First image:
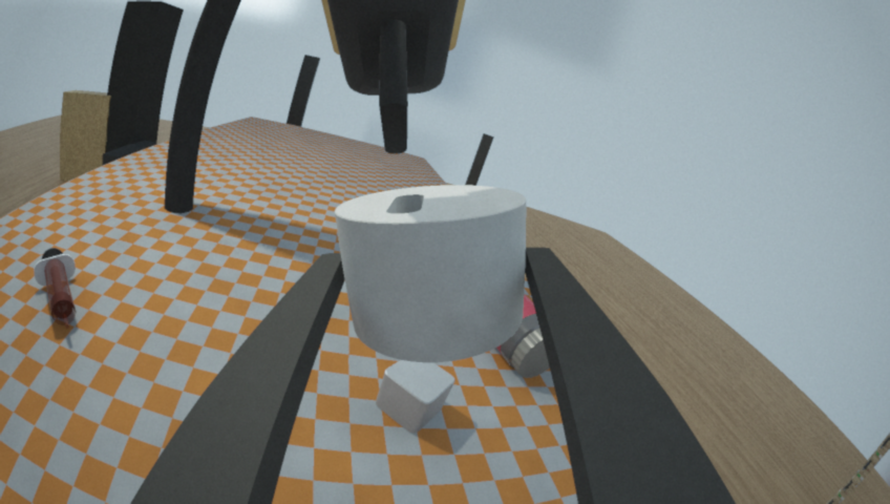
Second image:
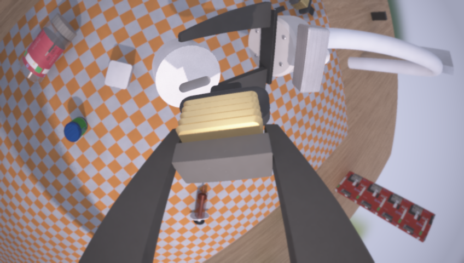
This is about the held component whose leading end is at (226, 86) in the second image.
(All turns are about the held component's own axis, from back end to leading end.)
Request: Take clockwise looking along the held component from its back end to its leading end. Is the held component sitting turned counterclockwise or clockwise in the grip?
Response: counterclockwise
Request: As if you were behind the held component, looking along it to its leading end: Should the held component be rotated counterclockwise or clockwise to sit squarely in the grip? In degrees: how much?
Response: clockwise, 7 deg
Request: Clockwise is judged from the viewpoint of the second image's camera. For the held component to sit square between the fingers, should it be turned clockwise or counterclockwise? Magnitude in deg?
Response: clockwise, 7 deg
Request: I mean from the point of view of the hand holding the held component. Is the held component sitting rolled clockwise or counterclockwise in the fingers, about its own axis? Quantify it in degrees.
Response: counterclockwise, 7 deg
